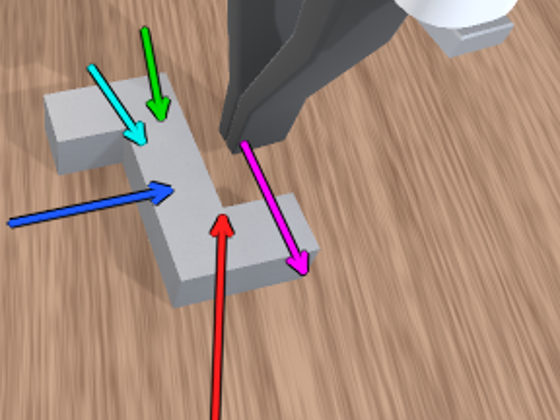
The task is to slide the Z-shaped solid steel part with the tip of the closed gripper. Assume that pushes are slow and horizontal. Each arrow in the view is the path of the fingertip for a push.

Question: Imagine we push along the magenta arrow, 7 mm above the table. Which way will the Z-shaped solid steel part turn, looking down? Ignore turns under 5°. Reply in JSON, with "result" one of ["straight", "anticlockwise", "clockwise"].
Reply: {"result": "clockwise"}
